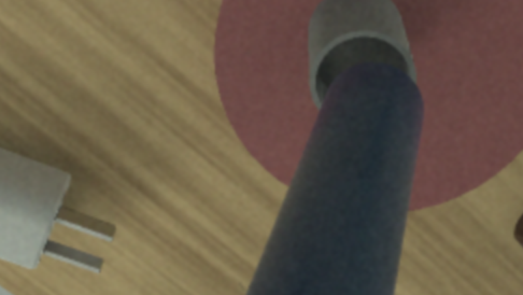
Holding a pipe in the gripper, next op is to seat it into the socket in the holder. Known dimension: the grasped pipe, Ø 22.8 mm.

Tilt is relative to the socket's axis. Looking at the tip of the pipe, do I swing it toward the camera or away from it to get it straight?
Toward

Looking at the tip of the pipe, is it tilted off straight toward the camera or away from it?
Away

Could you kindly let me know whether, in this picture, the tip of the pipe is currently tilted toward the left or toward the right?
The tip is tilted toward the right.

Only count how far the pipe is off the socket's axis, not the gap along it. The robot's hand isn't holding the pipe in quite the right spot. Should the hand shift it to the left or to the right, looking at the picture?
It should shift it to the left.
